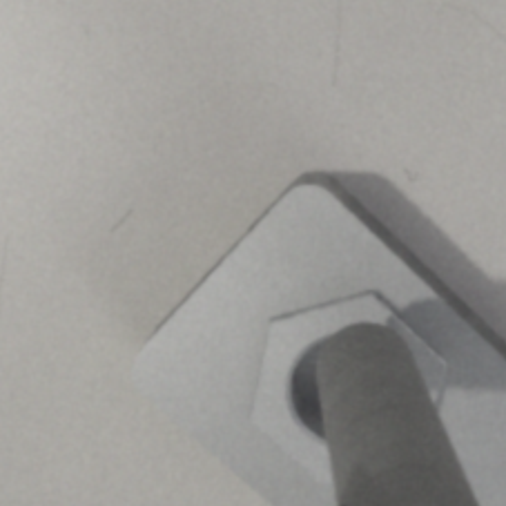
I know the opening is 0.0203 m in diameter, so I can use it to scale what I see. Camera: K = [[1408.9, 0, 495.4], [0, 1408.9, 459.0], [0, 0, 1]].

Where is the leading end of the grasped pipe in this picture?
[365, 370]
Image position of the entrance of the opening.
[347, 392]
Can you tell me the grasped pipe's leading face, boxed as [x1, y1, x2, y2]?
[316, 322, 414, 417]
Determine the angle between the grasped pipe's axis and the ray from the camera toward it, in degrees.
14.5
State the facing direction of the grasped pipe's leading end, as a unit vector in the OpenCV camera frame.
[-0.16, -0.30, 0.94]
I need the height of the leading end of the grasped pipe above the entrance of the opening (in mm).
19.2
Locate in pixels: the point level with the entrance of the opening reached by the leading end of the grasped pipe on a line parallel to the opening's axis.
[367, 343]
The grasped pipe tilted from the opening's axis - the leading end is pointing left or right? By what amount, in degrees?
5.1° left
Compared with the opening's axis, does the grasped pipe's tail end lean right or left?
right
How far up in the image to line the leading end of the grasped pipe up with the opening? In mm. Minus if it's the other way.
-8.9
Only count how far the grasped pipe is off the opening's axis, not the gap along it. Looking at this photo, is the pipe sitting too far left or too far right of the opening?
It's sitting too far right.
